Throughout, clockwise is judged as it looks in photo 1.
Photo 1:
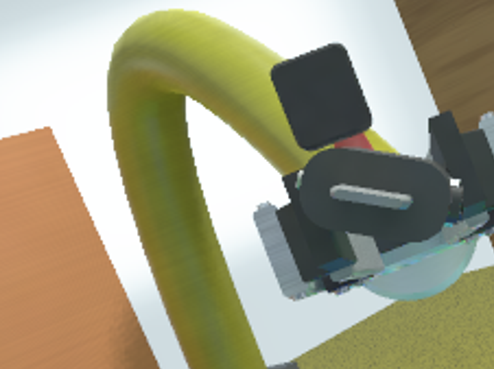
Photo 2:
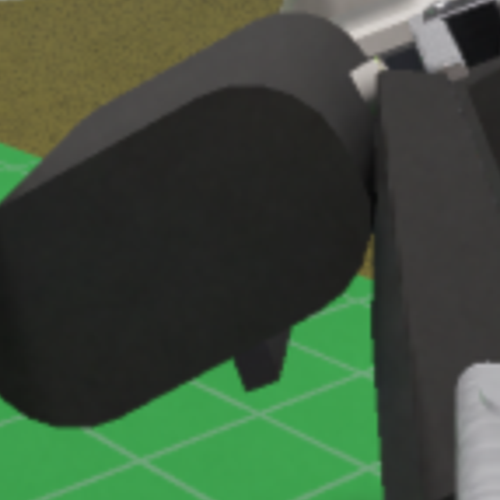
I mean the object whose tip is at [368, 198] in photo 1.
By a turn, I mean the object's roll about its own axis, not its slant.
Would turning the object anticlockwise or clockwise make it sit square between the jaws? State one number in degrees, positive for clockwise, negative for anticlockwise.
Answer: -31

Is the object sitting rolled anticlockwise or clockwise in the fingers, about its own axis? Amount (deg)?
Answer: clockwise, 31 deg
